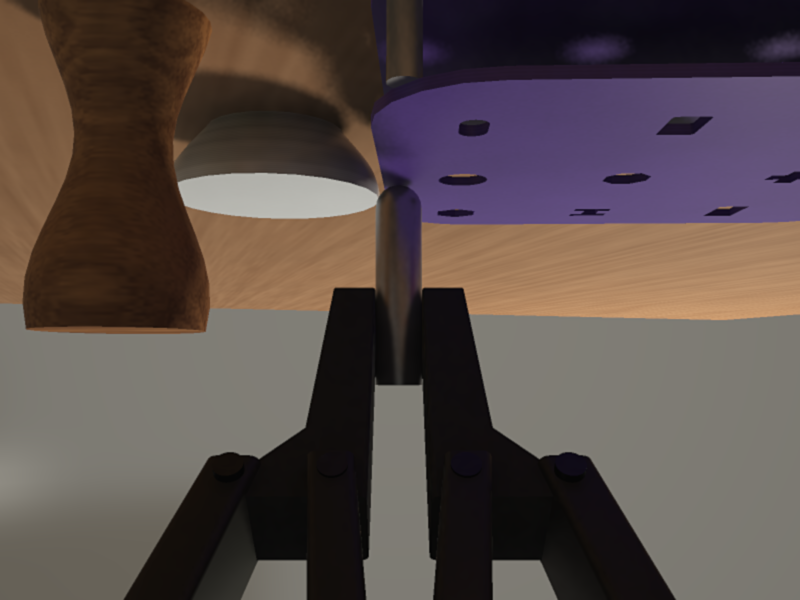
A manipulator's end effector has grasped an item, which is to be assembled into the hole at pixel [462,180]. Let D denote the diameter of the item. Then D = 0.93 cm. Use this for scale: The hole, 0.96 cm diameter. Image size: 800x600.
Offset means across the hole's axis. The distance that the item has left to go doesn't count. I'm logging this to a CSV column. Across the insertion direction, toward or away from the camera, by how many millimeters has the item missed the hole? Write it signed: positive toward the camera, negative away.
-3.9
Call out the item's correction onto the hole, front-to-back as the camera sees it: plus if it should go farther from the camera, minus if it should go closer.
-3.9 mm
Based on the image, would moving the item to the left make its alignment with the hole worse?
Yes
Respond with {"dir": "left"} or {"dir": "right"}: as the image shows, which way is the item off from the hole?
{"dir": "left"}
